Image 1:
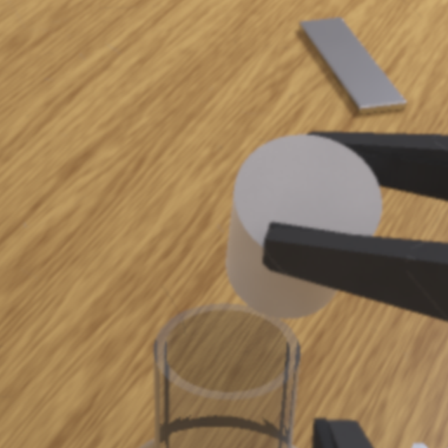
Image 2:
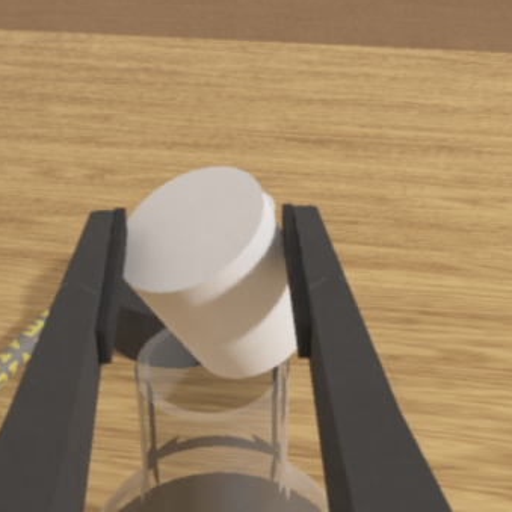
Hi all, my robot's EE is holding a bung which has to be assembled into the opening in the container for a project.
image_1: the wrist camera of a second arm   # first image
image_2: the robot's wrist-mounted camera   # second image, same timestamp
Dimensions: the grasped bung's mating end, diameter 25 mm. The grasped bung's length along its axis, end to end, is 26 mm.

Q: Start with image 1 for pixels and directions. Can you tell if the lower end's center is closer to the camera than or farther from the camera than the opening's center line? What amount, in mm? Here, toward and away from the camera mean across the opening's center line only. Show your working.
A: Image 1: lower end at (283, 265), opening at (226, 349)
Image 2: lower end at (252, 321), opening at (211, 365)
Let g be the gap along the axis, d the offset away from image 1's camera, and s the offset to the right in image 1
s ≈ 10.4 mm
In image 1 it looks 17.0 mm out along the axis: 0.76 g + 0.66 d - 0.02 s = 17.0
In image 2 it looks 7.4 mm across the axis (right is positive): 0.99 d + 0.17 s = 7.4
Solving: g = 17.7 mm, d = 5.7 mm
=> Farther, 5.7 mm

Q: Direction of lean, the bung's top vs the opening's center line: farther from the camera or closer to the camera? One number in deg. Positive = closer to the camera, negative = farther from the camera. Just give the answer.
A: 25

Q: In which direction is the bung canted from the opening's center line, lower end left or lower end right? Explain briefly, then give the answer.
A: Lower end at (283, 265)
20 mm back along its center line: (301, 215)
If it were straight, that would be at (290, 180)
The difference has a component of 12.3 px right
At about 5.43 px/mm, that's 12.3 / 5.43 = 2.3 mm
Its top leans asin(2.3 / 20) = 7° that way, so its lower end points left
=> Left

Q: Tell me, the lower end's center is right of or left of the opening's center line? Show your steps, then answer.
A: Lower end at (283, 265), opening at (226, 349)
Gap along the axis ≈ 17.9 mm
Pushed straight in, it lands at (278, 334)
Its miss has a component of 50.4 px right
Scale that way ≈ 4.84 px/mm
Offset = 50.4 / 4.84 = 10.4 mm
=> Right

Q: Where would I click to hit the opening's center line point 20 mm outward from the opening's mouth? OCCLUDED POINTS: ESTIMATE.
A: (230, 271)

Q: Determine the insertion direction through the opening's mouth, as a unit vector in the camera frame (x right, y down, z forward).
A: [0.01, 0.75, 0.66]

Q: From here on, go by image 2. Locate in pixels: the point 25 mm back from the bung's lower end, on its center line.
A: (192, 231)

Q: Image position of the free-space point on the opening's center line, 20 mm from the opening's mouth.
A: (209, 282)

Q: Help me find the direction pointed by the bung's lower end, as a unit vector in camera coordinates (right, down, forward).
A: [0.40, 0.70, 0.60]

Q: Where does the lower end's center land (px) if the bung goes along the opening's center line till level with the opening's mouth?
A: (252, 397)

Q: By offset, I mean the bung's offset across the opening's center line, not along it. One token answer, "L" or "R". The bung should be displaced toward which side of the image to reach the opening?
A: L

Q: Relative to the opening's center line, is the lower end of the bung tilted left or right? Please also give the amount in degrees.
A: Right, 23°

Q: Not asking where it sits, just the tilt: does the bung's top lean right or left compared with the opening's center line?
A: Left
